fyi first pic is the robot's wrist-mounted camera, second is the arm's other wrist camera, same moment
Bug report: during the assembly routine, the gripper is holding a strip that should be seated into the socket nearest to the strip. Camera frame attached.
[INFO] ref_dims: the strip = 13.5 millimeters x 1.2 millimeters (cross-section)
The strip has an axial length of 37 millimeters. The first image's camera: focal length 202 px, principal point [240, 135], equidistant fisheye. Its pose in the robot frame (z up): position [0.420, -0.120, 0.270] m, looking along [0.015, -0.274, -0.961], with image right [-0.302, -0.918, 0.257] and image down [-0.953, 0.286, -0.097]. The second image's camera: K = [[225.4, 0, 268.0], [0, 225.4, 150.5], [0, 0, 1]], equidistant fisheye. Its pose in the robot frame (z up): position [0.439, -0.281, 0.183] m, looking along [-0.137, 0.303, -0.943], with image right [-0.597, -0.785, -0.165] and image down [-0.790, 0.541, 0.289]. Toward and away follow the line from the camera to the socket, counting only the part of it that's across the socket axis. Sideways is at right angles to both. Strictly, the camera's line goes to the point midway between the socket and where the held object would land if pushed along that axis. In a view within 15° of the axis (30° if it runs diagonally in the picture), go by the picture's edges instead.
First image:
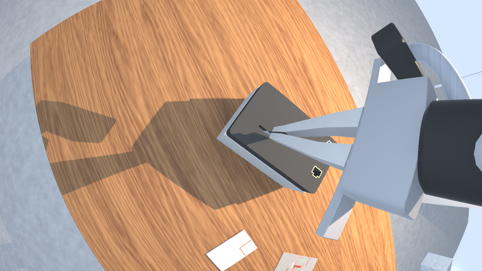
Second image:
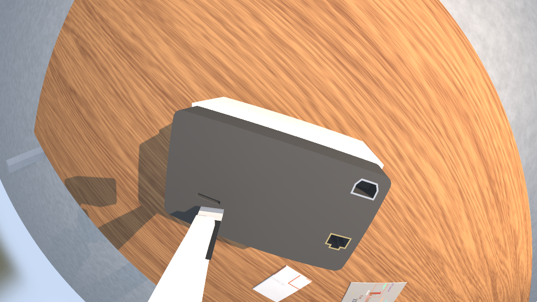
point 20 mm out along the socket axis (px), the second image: [193, 217]
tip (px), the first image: [268, 134]
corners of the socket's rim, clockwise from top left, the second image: [197, 193], [219, 201], [219, 204], [197, 196]
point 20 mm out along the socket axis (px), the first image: [272, 127]

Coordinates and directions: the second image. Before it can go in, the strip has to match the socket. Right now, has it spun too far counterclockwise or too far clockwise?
counterclockwise
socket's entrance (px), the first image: [264, 130]
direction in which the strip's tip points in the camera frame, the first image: [-0.38, -0.04, 0.93]
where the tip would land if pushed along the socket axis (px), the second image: [215, 205]
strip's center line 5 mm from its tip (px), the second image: [210, 214]
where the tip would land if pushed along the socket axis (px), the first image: [266, 134]

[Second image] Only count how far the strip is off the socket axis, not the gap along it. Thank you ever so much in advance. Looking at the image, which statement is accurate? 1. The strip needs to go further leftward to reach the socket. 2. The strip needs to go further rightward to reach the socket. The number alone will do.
1

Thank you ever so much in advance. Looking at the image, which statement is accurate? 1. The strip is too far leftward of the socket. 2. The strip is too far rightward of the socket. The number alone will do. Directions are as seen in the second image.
2
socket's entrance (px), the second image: [208, 198]
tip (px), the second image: [212, 208]

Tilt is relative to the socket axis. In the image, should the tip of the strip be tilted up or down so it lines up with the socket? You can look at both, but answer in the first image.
down
